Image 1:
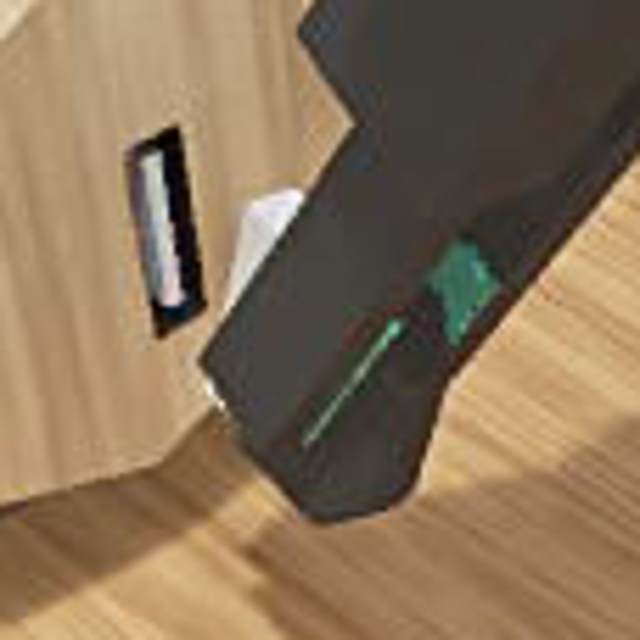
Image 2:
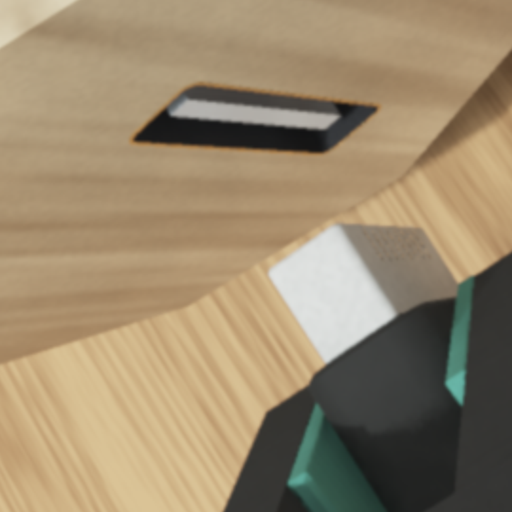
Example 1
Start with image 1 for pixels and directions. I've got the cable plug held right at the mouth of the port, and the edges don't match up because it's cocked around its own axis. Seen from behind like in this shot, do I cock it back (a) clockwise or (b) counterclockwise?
b
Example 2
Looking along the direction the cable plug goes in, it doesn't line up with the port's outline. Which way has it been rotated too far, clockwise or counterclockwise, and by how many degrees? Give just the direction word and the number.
clockwise 14
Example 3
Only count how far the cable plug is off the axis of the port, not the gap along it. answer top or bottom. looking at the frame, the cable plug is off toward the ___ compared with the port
top
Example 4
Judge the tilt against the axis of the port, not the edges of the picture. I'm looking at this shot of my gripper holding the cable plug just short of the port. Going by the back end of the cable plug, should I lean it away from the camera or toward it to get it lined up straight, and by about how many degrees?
Toward the camera, 6°
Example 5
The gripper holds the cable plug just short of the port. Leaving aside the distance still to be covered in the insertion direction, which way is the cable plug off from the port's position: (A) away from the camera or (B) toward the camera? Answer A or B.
A
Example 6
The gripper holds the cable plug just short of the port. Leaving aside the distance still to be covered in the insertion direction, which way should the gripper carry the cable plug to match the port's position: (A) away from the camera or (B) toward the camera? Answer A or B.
B
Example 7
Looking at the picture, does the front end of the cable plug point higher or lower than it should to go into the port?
higher
